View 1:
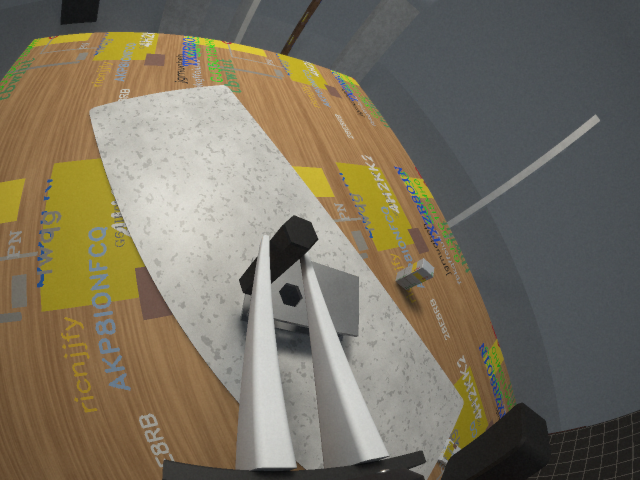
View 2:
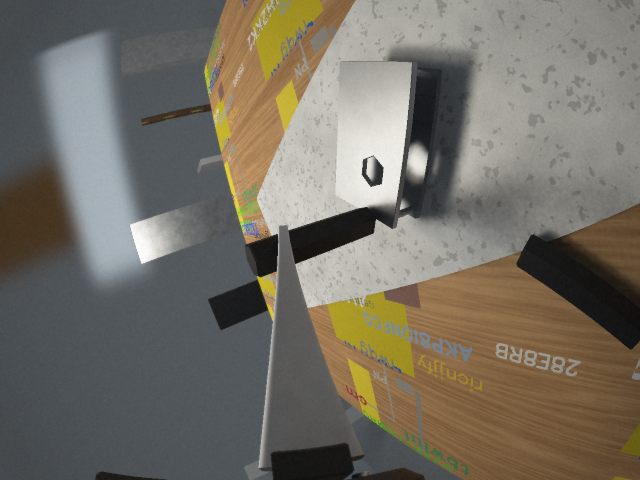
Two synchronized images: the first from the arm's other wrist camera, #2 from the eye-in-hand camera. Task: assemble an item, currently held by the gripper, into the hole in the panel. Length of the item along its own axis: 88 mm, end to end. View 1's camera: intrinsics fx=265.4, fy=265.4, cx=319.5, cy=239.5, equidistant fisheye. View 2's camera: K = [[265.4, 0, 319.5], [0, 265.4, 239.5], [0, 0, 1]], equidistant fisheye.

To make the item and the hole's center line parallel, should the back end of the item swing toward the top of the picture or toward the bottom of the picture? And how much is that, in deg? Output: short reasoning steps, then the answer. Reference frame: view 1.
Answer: Tip at (251, 284)
50 mm back along its center line: (274, 259)
If it were straight, that would be at (274, 260)
The difference has a component of 0.6 px toward the top of the picture
At about 1.38 px/mm, that's 0.6 / 1.38 = 0.4 mm
Its back end leans asin(0.4 / 50) = 0° that way
Answer: 0°
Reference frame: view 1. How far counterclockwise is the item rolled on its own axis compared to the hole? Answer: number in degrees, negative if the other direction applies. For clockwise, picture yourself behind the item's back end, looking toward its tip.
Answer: 0
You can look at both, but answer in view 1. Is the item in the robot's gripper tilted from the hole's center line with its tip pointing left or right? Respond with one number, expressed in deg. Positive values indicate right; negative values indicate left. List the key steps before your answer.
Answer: Tip at (251, 284)
50 mm back along its center line: (274, 259)
If it were straight, that would be at (274, 260)
The difference has a component of 0.7 px right
At about 1.47 px/mm, that's 0.7 / 1.47 = 0.5 mm
Its back end leans asin(0.5 / 50) = 1° that way, so its tip points left
Answer: -1
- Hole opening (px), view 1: (291, 294)
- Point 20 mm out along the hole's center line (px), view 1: (301, 287)
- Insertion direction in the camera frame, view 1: [-0.51, 0.45, 0.73]
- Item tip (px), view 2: (366, 220)
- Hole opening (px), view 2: (372, 171)
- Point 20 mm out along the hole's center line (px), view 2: (349, 176)
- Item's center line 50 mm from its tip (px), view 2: (307, 241)
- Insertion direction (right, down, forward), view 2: [0.83, -0.31, 0.47]
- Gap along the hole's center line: 2.0 mm
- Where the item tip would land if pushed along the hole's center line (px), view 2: (368, 219)
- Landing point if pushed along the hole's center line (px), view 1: (250, 285)
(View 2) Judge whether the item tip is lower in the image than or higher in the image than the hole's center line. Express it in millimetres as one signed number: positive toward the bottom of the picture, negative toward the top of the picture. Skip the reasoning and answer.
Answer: 31.4
